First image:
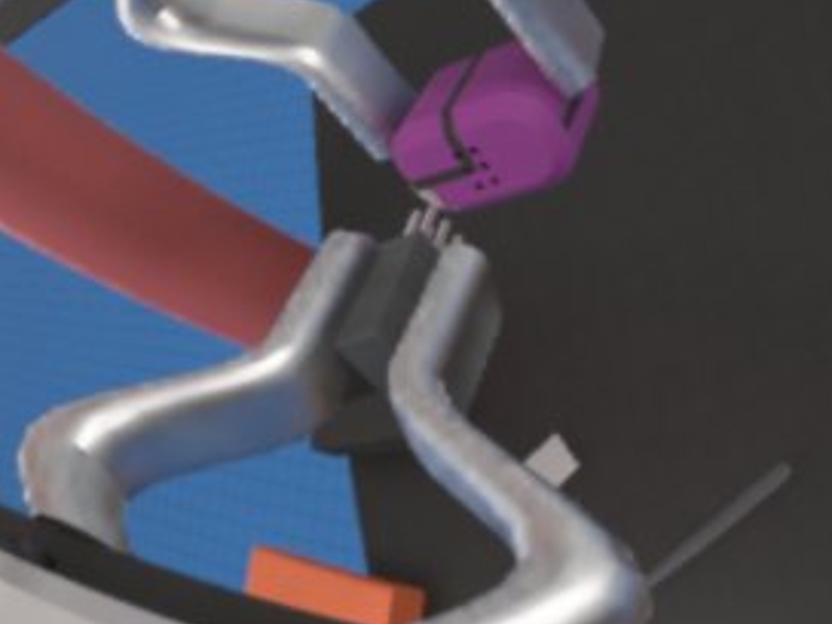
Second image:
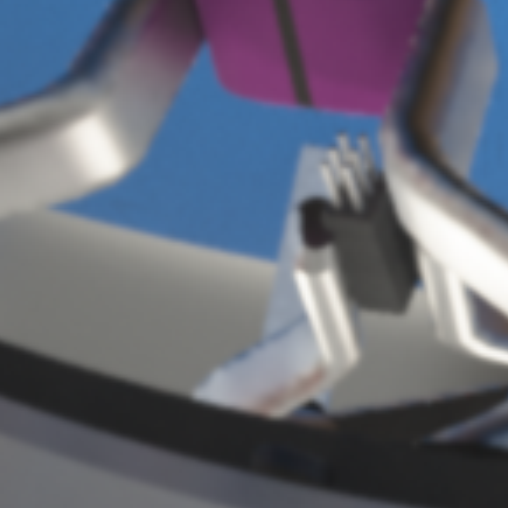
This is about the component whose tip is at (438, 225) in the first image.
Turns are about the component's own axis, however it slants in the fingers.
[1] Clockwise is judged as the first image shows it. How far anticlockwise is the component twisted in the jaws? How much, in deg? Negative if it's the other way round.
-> 26

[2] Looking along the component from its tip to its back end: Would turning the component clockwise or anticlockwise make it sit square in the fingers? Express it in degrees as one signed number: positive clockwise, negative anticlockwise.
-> -26

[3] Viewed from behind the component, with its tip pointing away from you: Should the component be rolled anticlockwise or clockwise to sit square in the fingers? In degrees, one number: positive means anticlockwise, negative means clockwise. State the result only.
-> -26

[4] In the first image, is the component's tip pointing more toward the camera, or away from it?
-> Away
